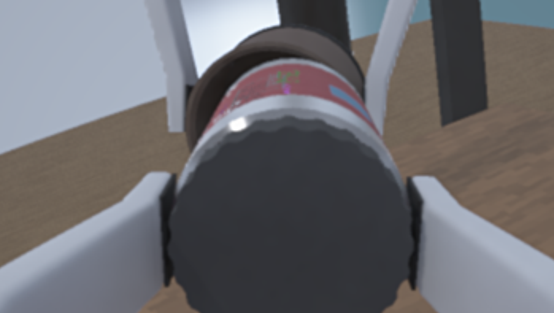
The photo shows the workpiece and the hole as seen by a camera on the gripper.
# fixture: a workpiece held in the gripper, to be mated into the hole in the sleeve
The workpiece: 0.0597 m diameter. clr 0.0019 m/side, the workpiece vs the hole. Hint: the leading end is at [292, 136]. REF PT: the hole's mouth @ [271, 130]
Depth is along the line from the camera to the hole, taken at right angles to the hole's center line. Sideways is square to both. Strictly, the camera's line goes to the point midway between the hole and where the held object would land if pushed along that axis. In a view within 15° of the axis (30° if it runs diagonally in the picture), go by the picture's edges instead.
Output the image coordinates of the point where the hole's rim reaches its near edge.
[312, 63]

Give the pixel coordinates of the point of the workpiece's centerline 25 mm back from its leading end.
[292, 152]

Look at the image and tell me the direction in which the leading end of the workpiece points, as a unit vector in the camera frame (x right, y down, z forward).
[-0.03, -0.36, 0.93]

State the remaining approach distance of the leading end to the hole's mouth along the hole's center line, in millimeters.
10.4 mm

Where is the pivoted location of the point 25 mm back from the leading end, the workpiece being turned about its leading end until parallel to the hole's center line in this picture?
[282, 154]

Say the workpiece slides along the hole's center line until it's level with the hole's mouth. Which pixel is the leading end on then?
[296, 129]

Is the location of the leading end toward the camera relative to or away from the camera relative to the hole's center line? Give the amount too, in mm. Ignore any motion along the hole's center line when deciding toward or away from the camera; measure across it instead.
5.7 mm toward

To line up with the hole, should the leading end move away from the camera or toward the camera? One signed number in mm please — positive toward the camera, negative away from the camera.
-5.7

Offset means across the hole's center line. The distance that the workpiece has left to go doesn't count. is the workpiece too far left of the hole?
no

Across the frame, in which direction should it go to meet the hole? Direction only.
left

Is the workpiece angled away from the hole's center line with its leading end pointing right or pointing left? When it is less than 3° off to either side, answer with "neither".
left

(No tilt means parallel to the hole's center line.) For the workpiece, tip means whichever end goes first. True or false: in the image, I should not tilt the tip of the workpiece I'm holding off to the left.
True

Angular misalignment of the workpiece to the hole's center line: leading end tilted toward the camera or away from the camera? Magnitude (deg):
6° away

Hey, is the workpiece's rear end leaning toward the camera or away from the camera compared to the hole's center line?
toward
